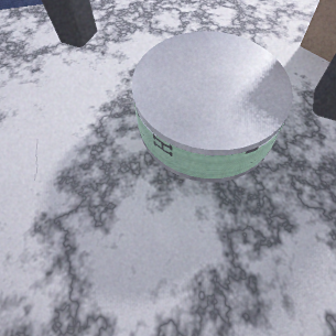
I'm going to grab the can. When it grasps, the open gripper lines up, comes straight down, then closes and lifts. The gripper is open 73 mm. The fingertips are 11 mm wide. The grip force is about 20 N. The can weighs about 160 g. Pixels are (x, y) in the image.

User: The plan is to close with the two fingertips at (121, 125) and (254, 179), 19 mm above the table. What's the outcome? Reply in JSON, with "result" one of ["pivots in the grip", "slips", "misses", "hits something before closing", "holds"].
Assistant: {"result": "slips"}
